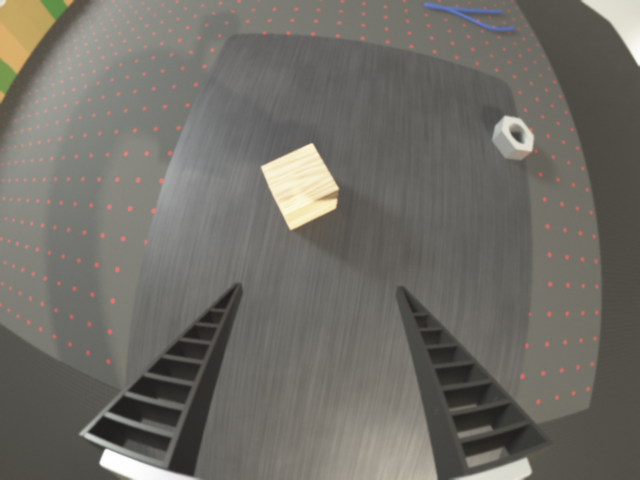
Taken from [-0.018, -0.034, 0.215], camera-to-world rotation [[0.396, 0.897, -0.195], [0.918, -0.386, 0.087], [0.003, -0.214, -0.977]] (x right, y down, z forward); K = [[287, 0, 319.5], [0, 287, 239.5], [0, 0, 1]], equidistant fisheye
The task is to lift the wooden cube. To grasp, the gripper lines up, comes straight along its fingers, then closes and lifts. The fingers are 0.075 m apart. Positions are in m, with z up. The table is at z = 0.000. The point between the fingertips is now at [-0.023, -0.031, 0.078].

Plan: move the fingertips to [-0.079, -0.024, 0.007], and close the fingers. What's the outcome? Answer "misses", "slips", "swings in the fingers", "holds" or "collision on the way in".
slips

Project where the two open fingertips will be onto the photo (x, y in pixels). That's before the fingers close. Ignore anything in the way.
[249, 220] and [348, 222]

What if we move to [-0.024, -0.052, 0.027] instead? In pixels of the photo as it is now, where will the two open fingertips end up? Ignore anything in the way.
[234, 300] and [347, 304]

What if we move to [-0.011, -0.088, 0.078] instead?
[158, 347] and [298, 362]

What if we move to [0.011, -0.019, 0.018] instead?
[300, 330] and [408, 329]

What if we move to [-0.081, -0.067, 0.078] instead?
[154, 212] and [283, 212]

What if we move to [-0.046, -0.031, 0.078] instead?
[226, 245] and [377, 248]

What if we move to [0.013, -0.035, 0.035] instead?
[276, 345] and [395, 345]

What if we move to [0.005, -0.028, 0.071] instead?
[273, 337] and [420, 337]
